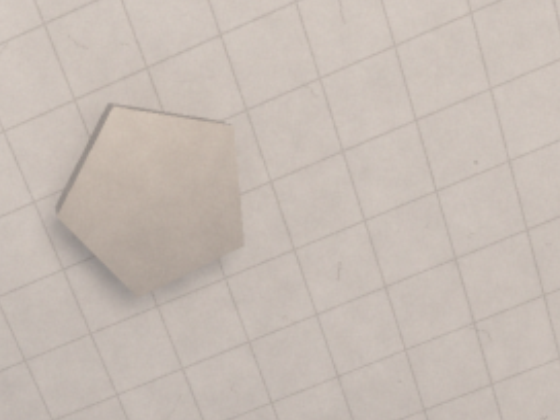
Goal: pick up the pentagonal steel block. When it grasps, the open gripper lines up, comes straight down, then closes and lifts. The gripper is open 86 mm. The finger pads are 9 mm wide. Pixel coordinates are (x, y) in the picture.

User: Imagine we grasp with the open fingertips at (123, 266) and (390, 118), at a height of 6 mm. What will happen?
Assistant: A finger hits the pentagonal steel block on the way in.
